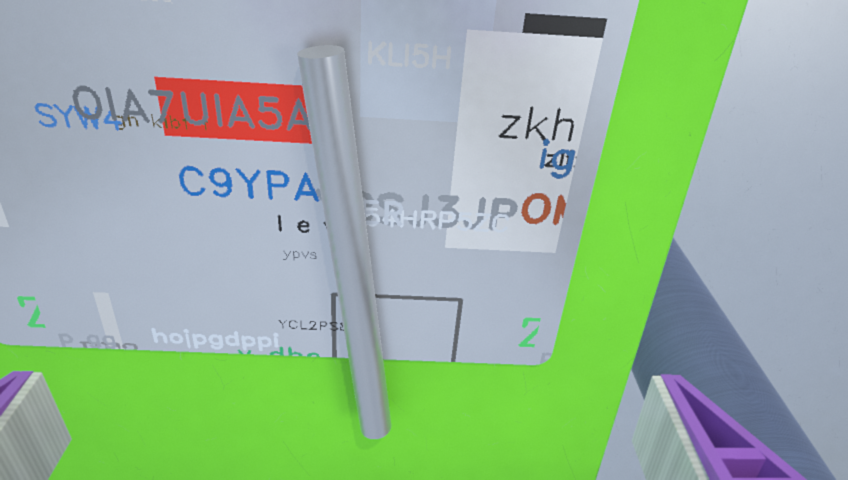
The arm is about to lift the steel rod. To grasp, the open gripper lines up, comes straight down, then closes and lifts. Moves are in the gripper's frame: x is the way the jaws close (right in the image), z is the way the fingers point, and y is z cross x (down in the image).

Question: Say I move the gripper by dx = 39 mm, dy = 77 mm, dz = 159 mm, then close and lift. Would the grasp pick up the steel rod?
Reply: No
